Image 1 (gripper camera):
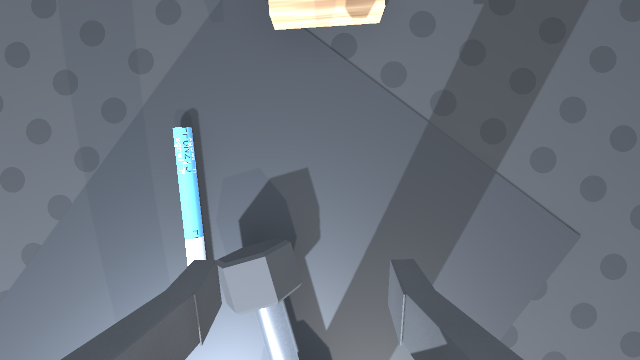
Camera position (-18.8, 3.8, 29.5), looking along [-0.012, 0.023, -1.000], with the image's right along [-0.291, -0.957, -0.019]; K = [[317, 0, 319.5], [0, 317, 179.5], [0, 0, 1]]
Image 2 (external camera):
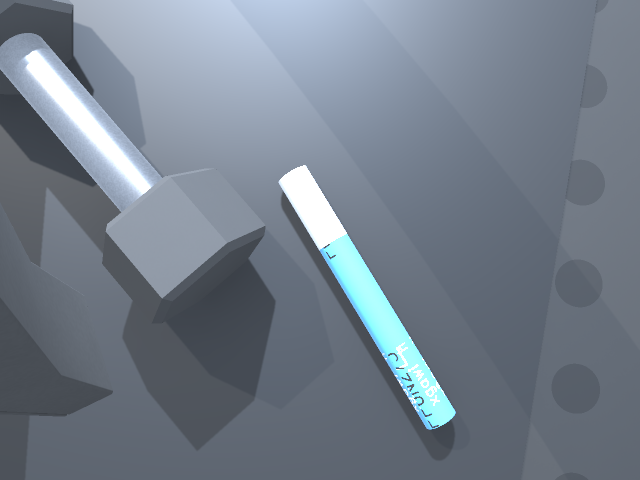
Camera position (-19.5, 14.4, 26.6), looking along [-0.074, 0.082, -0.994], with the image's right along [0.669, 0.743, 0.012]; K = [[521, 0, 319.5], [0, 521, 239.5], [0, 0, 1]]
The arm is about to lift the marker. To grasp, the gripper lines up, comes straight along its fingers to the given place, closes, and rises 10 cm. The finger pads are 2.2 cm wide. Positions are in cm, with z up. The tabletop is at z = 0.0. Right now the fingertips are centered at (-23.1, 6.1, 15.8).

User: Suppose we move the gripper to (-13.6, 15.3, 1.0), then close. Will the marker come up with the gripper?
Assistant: Yes

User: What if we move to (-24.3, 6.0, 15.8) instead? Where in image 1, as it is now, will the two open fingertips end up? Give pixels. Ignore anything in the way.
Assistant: (229, 307) and (398, 307)

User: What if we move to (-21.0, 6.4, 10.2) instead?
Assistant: (235, 220) and (355, 219)

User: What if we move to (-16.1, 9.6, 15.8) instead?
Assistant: (97, 154) and (265, 152)
